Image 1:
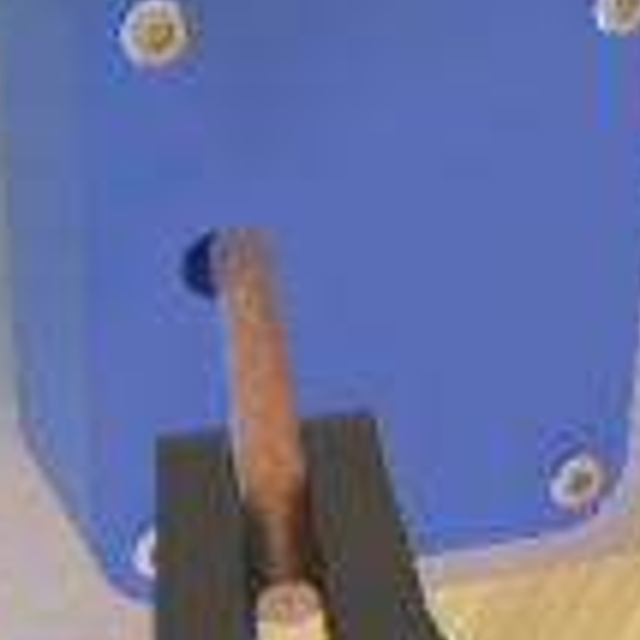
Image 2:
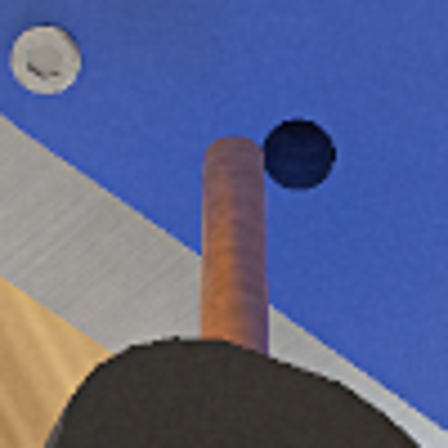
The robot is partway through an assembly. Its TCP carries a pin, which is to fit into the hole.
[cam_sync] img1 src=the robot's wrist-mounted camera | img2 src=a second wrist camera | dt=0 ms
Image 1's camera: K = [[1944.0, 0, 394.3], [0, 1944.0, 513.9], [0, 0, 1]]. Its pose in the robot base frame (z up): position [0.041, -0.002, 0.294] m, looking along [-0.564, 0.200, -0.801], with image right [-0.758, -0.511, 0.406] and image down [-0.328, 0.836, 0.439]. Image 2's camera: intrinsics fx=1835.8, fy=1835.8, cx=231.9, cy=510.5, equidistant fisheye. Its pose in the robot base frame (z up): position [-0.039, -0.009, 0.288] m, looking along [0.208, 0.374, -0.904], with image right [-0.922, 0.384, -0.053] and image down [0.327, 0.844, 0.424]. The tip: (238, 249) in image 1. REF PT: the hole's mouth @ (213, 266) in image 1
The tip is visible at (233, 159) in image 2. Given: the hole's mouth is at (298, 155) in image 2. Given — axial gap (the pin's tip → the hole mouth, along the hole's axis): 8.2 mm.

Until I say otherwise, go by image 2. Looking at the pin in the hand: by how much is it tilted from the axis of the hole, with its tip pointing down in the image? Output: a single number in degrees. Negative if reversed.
-20

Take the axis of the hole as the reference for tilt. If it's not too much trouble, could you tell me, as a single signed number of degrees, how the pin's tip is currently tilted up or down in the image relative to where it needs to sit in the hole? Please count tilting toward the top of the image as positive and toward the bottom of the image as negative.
+20°
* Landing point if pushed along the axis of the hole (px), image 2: (239, 130)
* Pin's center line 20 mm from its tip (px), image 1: (263, 428)

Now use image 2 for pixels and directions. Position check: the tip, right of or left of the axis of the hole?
Left

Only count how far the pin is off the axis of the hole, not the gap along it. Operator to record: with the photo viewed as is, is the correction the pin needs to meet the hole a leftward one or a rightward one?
Rightward
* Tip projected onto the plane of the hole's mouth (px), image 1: (200, 212)
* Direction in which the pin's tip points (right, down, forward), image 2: [0.00, -0.71, 0.70]

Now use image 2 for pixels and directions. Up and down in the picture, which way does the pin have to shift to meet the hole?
Down

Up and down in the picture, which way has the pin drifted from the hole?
Up
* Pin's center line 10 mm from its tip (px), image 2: (233, 251)
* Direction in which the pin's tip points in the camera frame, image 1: [-0.14, -0.67, 0.73]
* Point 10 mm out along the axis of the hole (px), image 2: (295, 192)
